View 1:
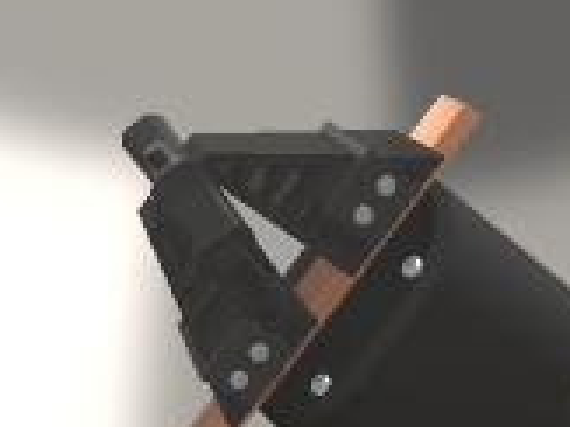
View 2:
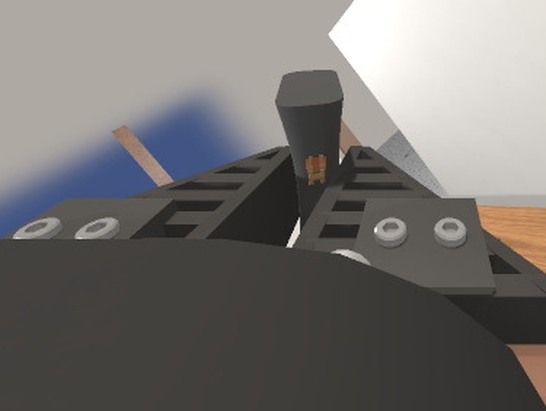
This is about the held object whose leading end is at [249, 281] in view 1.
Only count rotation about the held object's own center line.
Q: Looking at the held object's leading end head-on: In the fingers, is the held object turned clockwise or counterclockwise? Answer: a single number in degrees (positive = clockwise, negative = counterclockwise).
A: 18
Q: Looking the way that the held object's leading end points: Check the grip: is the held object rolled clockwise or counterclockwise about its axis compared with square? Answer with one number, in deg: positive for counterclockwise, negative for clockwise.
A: 18
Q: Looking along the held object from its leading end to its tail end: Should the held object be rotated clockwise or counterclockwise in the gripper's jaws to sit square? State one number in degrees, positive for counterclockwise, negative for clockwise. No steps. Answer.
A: 18
